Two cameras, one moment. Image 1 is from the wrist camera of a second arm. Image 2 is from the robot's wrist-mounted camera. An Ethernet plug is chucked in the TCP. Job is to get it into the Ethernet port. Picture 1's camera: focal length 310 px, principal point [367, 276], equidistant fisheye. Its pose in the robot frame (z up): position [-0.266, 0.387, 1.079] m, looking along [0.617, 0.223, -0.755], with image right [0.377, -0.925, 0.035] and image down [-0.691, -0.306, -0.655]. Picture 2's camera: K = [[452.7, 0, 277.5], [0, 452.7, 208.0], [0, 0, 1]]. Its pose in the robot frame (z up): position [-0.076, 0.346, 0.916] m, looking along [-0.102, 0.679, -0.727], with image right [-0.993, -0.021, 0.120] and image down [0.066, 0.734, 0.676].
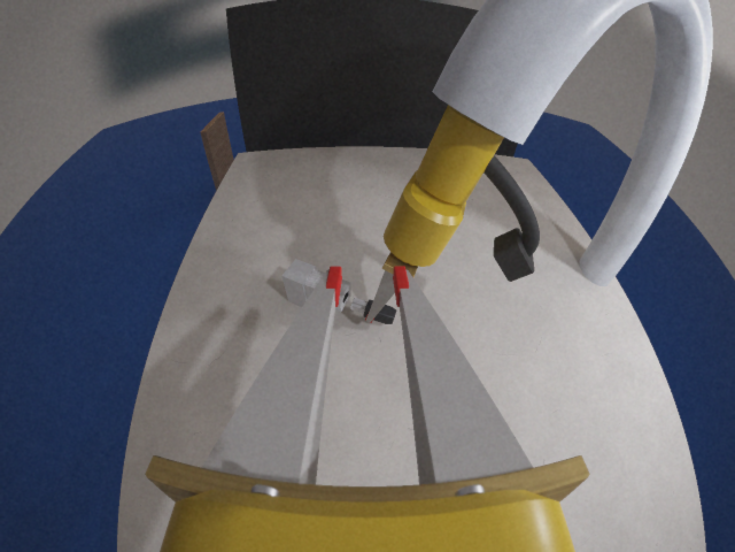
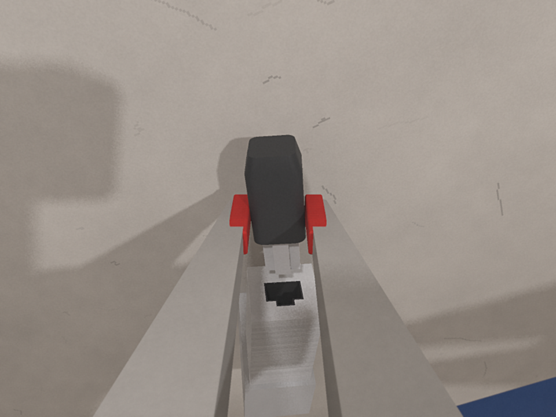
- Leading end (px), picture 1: [352, 303]
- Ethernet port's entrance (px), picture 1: [345, 297]
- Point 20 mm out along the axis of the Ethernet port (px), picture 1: [363, 304]
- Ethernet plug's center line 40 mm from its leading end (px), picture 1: [388, 315]
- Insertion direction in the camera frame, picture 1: [-0.91, -0.33, 0.25]
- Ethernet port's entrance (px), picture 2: [283, 291]
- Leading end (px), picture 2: [283, 263]
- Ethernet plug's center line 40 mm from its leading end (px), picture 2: [273, 164]
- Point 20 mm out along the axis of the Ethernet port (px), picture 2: [287, 252]
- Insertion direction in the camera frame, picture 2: [-0.06, 0.74, 0.67]
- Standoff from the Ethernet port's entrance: 7.8 mm
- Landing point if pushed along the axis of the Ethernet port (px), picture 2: [281, 277]
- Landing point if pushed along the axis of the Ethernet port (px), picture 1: [345, 300]

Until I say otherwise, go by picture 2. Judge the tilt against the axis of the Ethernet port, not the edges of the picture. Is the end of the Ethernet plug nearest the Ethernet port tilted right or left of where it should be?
right

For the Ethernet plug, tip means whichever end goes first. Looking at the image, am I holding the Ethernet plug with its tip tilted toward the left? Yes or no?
No

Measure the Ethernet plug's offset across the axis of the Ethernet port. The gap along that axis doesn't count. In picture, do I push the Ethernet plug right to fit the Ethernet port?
Yes

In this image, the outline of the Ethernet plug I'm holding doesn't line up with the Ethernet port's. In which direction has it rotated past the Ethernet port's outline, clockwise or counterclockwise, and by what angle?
Clockwise, 7.3°.

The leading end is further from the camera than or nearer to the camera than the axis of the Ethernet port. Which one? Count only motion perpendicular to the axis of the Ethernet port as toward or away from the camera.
Further

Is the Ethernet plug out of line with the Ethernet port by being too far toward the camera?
No

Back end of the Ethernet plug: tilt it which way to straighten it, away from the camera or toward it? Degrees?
Toward the camera, 3.9°

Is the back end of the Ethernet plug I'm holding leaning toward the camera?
No.
